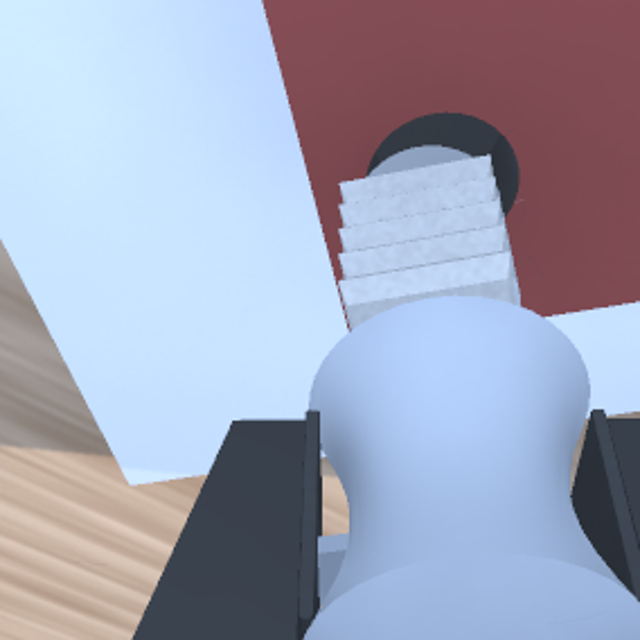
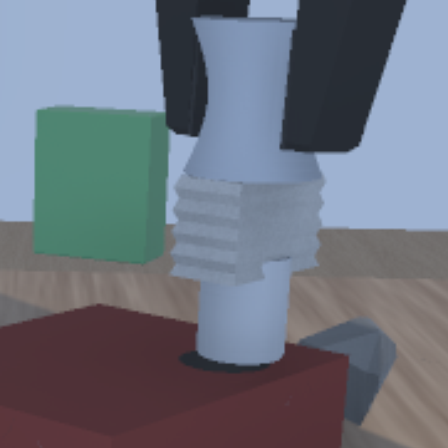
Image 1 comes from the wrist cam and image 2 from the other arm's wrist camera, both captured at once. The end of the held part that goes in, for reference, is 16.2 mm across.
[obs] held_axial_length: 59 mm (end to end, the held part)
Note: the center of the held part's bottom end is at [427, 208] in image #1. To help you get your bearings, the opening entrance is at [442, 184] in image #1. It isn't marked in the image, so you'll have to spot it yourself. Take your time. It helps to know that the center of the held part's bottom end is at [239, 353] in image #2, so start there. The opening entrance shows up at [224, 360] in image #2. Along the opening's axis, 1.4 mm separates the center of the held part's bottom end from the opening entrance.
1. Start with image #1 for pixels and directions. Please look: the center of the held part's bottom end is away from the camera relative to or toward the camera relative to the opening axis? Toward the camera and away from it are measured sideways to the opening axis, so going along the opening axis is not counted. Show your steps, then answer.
Image #1: leading end at [427, 208], opening at [442, 184]
Image #2: leading end at [239, 353], opening at [224, 360]
Let g be the gap along the axis, d the offset away from image #1's camera, and s the offset to the right in image #1
s ≈ -2.0 mm
In image #1 it looks 2.3 mm out along the axis: 0.51 g + 0.86 d + 0.01 s = 2.3
In image #2 it looks 1.4 mm out along the axis: 0.97 g + 0.2 d + 0.15 s = 1.4
Solving: g = 1.4 mm, d = 1.9 mm
Answer: Away
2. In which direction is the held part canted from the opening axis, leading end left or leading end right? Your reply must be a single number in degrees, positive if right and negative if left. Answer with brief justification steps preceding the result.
Leading end at [427, 208]
50 mm back along its center line: [464, 563]
If it were straight, that would be at [464, 563]
The difference has a component of 0.1 px right
At about 13.28 px/mm, that's 0.1 / 13.28 = 0.0 mm
Its rear end leans asin(0.0 / 50) = 0° that way
Answer: 0
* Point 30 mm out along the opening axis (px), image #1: [465, 358]
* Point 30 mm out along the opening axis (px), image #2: [235, 197]
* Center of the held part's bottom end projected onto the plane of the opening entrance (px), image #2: [239, 361]
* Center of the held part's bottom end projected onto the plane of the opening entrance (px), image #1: [426, 202]
